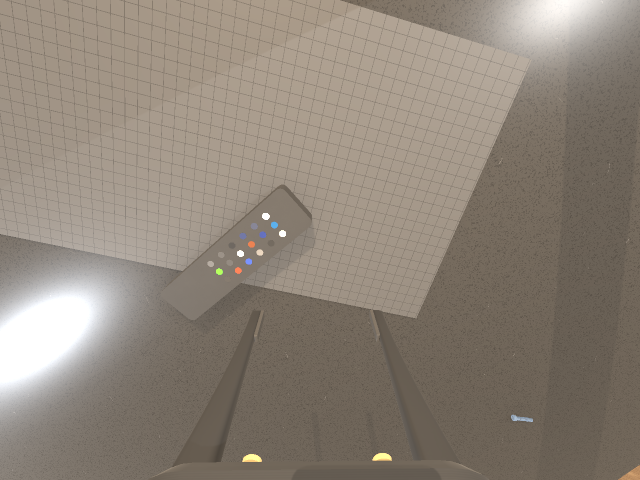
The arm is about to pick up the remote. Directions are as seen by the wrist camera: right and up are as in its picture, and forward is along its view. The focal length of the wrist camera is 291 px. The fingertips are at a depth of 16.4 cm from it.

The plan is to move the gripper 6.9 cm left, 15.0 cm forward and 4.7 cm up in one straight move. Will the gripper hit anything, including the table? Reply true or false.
true

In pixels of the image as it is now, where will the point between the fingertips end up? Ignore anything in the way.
(254, 234)

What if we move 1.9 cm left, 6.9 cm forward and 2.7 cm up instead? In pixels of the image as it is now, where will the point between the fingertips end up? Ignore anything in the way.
(294, 257)

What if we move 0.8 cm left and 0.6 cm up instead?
(302, 302)
